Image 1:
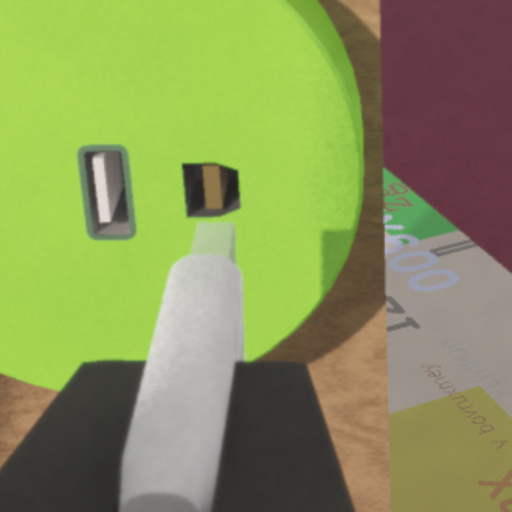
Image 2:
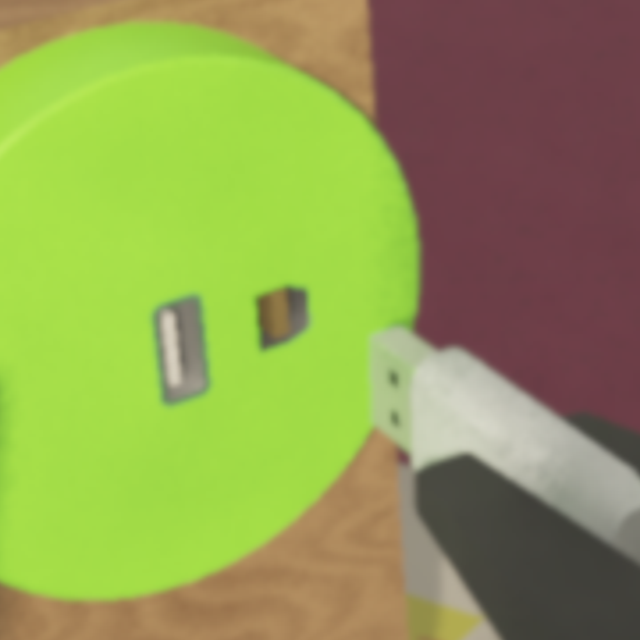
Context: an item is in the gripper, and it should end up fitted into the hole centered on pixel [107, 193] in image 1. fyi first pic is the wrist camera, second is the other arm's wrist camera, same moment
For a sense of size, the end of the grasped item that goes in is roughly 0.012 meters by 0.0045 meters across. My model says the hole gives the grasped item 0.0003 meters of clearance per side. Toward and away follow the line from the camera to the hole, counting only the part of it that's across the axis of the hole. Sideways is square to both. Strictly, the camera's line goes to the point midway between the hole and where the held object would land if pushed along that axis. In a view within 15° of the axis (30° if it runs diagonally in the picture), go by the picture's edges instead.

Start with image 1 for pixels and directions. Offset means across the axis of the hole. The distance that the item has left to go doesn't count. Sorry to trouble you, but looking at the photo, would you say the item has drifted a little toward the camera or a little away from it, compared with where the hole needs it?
toward

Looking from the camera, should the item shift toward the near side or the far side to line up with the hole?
Far side

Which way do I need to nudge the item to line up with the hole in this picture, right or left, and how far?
Left, 16.0 mm

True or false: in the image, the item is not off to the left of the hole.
True

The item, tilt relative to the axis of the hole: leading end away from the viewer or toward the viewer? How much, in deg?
0°

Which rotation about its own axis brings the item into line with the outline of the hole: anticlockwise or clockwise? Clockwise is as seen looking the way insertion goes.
Anticlockwise

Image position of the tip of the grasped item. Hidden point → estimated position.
(217, 265)

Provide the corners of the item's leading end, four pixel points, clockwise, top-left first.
(197, 221), (235, 221), (237, 308), (200, 308)

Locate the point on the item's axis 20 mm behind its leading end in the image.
(200, 358)

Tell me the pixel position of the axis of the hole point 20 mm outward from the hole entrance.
(78, 266)

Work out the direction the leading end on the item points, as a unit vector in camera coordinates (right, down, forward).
[0.00, -0.39, 0.92]

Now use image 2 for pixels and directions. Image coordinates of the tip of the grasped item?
(385, 374)

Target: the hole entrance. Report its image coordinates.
(181, 350)

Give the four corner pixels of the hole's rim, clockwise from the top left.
(157, 311), (195, 298), (204, 388), (167, 401)

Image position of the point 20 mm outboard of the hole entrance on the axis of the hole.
(260, 416)

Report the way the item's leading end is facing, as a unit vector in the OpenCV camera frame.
[-0.60, -0.30, 0.74]

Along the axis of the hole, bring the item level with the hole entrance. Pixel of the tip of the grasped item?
(302, 311)

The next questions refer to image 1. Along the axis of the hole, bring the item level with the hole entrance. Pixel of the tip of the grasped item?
(231, 191)

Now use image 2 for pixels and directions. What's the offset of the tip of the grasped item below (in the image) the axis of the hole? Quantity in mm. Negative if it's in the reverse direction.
-12.9
